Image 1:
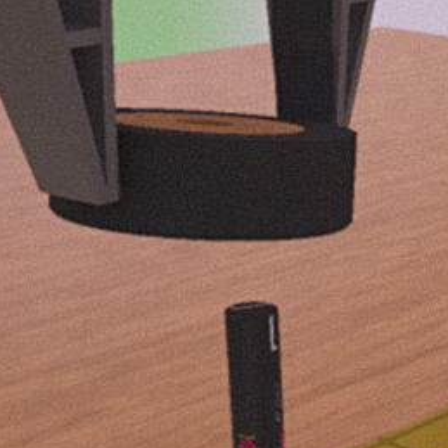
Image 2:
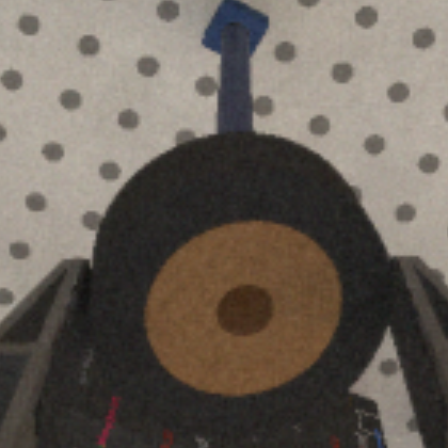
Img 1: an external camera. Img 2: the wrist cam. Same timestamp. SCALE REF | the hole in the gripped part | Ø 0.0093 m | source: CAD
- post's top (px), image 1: (251, 310)
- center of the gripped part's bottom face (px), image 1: (204, 215)
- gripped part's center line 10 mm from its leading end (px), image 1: (205, 154)
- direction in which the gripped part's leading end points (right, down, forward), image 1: [-0.08, 0.96, 0.28]
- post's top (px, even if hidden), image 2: (233, 255)
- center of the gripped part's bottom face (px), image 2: (232, 257)
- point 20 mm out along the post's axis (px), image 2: (232, 322)
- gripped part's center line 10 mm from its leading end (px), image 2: (240, 291)
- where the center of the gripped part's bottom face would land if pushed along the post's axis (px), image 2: (232, 214)
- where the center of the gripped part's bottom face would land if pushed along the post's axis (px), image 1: (209, 299)

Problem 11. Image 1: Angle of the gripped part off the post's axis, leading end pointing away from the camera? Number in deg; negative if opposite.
-7

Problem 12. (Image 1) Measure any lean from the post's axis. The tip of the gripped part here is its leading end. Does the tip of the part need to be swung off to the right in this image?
Yes.

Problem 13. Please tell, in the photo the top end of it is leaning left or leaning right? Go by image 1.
right

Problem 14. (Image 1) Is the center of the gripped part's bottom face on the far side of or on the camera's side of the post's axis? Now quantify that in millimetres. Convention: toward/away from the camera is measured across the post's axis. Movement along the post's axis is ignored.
6.3 mm to the far side

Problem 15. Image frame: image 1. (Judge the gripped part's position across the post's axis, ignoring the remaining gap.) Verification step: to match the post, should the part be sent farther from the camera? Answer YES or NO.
NO

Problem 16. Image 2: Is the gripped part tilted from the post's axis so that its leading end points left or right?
left

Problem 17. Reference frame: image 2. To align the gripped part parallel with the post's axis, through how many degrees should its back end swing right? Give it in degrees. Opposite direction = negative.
-8
